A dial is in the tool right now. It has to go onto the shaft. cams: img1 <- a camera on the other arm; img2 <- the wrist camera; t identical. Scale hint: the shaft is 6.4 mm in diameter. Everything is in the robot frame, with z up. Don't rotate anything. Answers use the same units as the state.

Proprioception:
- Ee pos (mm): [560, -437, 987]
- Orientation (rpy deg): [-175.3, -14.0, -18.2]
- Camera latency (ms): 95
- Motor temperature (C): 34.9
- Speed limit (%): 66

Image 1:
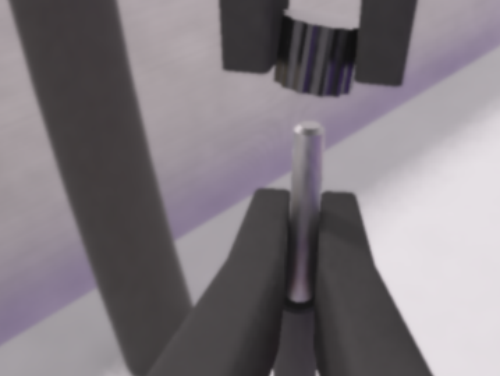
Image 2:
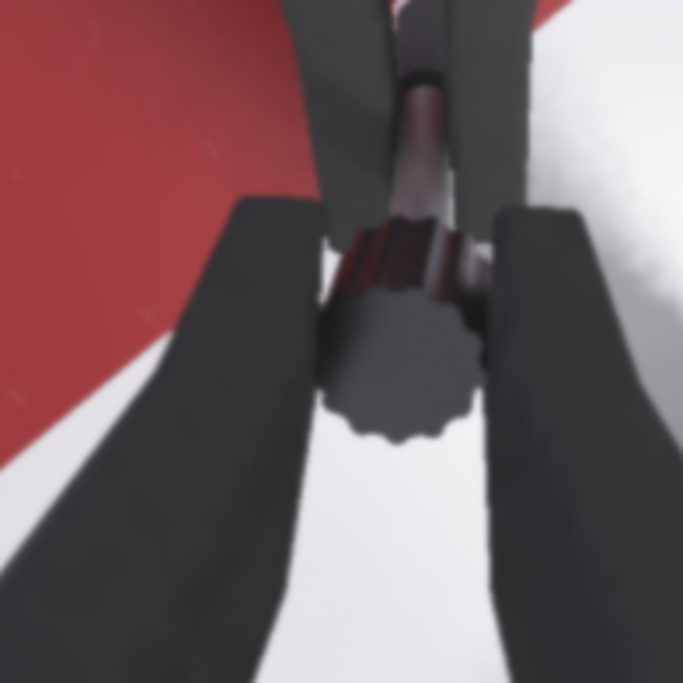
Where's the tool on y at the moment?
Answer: -437
